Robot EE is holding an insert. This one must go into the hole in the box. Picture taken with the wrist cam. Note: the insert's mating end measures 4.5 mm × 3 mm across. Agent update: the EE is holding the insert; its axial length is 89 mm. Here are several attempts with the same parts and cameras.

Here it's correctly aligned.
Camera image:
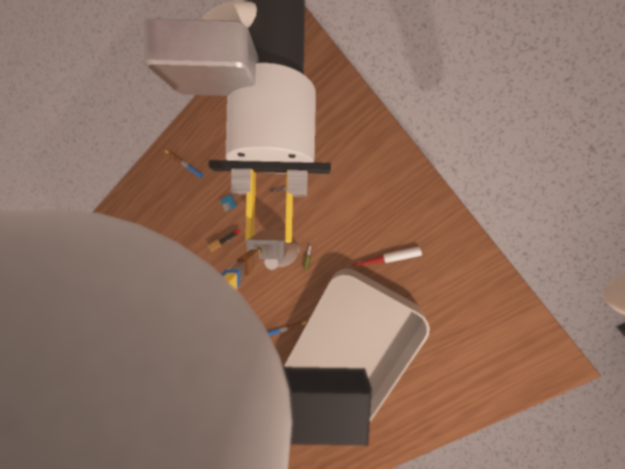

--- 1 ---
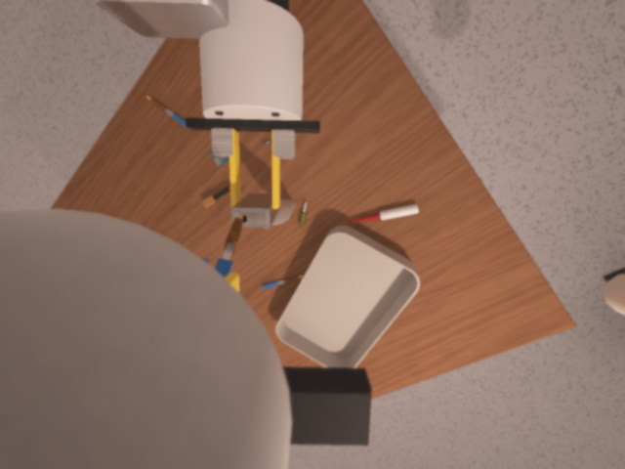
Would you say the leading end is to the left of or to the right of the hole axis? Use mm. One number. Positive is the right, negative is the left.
-1.3
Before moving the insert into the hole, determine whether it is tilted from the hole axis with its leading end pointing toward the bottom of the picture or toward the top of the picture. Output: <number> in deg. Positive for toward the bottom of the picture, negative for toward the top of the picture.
-7
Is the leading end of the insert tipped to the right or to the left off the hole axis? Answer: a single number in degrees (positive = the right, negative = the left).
-7
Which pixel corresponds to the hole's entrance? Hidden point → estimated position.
[244, 219]
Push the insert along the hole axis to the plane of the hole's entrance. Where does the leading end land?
[241, 215]
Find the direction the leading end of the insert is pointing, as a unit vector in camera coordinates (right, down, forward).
[-0.12, -0.44, 0.89]

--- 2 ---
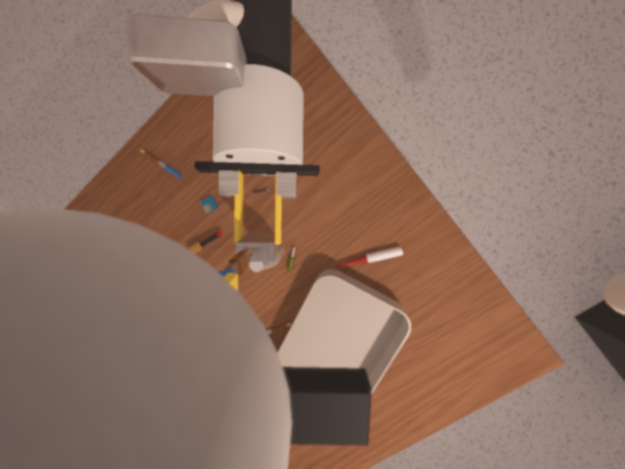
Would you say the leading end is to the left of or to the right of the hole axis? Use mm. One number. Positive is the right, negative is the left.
-0.2
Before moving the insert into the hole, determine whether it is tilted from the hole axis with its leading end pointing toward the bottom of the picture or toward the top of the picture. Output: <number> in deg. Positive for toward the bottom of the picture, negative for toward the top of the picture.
0
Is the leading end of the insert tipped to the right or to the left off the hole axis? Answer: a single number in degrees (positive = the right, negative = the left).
0
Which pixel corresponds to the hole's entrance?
[248, 253]
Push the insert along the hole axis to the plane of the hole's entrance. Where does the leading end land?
[248, 251]
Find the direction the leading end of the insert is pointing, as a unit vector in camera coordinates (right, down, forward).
[-0.08, -0.14, 0.99]

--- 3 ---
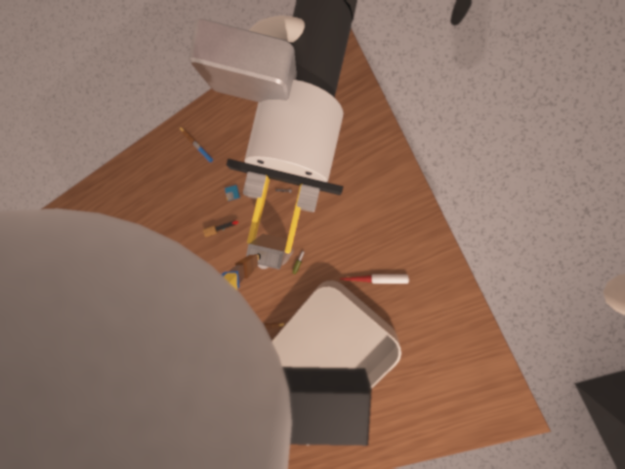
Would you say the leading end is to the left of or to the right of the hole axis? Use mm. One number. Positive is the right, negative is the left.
0.5
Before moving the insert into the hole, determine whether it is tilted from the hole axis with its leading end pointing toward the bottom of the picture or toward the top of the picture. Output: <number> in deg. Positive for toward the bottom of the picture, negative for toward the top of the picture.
3
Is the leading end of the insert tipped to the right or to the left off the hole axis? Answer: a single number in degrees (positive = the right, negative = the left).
-1
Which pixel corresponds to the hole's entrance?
[258, 256]
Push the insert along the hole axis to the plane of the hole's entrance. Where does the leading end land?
[258, 255]
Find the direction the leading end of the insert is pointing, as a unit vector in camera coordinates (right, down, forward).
[-0.02, -0.09, 1.00]
